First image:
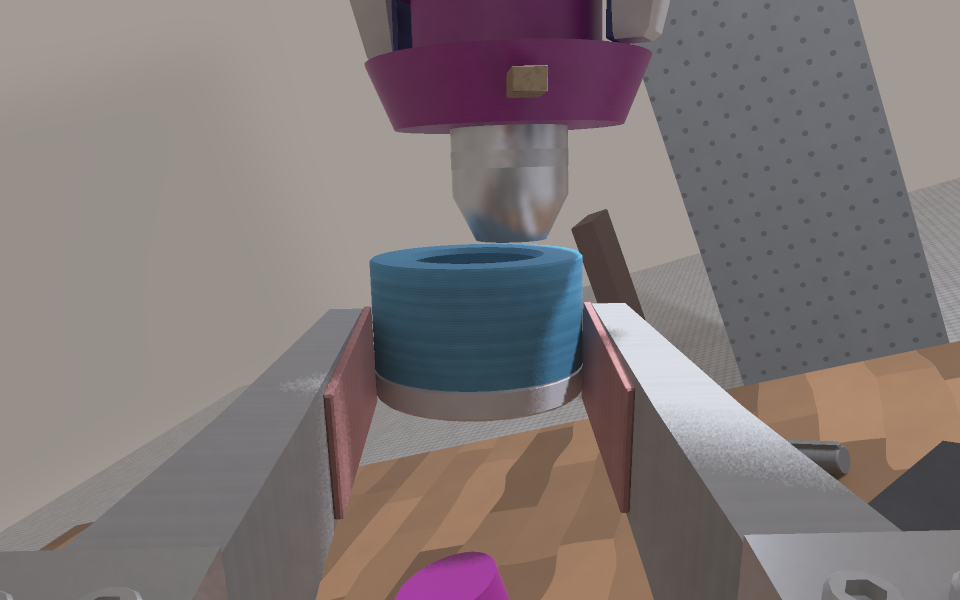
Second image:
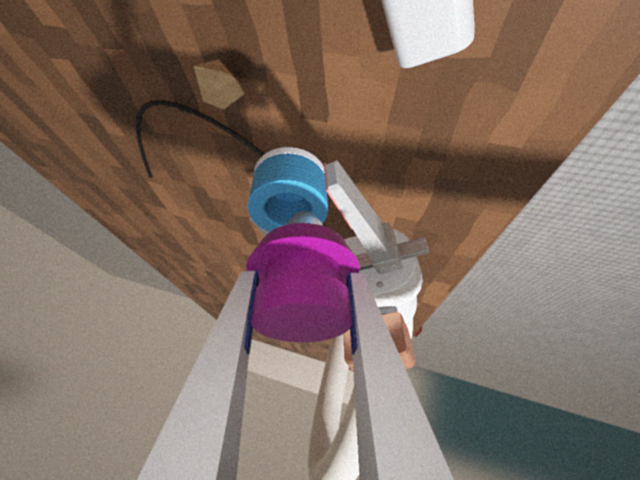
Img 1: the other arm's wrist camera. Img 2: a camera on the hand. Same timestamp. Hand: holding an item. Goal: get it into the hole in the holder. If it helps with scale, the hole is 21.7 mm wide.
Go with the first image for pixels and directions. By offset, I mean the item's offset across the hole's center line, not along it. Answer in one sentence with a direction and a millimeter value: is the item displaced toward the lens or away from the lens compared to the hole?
It is displaced 5 mm toward the lens.
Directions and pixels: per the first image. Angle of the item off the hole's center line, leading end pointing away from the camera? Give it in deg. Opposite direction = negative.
-0.1
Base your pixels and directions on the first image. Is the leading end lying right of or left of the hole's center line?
Right
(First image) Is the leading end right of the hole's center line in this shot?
Yes
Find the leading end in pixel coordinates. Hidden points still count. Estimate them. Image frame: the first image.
(511, 239)
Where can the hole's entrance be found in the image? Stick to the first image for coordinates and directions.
(475, 254)
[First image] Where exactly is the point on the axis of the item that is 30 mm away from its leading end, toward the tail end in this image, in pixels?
(506, 50)
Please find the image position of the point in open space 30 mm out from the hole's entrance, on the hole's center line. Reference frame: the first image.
(470, 75)
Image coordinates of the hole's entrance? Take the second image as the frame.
(288, 211)
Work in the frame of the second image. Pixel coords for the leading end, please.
(304, 219)
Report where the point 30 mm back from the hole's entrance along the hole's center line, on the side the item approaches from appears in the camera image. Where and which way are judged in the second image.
(284, 266)
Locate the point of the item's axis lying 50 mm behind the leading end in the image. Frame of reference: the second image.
(301, 324)
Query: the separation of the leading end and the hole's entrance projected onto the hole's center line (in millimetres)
3 mm
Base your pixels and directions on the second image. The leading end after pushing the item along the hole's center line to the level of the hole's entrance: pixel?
(304, 215)
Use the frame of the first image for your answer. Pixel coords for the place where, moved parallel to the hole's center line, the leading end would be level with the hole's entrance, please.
(511, 257)
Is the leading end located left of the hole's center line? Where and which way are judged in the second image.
No
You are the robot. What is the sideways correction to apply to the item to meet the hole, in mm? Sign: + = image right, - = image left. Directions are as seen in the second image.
-8 mm
